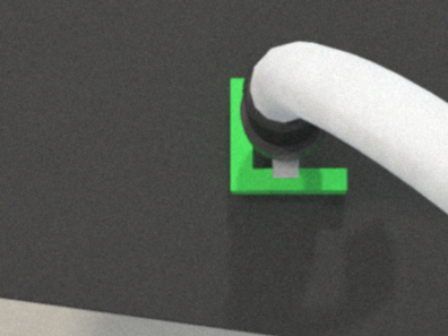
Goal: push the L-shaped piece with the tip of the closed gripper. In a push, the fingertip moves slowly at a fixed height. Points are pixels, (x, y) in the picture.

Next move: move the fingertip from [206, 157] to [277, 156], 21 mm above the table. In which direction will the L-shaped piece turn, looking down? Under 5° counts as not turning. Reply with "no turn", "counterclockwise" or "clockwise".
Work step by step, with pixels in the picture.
In the picture, it goes mostly right.
The center of mass is at [268, 157].
The push's line passes through the center of mass.
Pushing right, through the center of mass, slides it with almost no turn.
Answer: no turn
